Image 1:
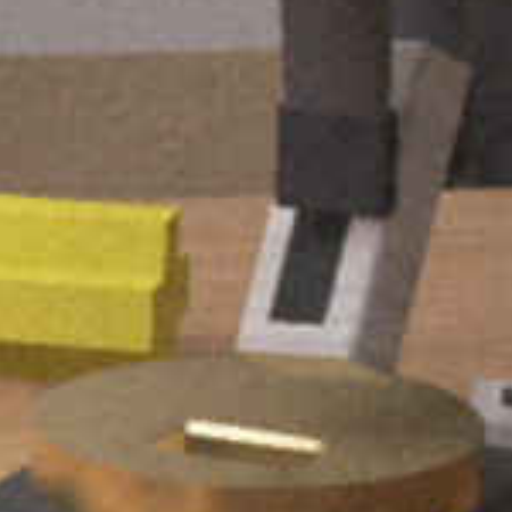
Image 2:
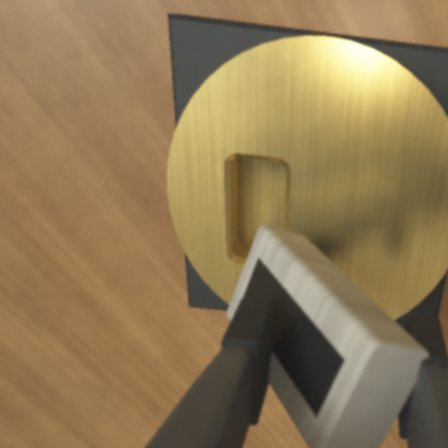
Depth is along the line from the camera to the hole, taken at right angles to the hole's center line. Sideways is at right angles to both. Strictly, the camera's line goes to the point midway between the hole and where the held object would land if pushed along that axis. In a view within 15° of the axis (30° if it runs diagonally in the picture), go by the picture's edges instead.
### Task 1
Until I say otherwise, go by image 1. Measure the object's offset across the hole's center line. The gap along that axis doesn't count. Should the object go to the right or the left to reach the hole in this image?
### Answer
The left
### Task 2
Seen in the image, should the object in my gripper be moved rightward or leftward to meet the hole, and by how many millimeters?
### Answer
Leftward, 12.3 mm
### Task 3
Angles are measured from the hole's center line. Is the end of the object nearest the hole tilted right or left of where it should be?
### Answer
left
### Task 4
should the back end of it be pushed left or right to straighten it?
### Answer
left
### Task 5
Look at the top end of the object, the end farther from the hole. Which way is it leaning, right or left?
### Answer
Right
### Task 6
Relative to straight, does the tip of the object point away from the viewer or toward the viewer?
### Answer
toward
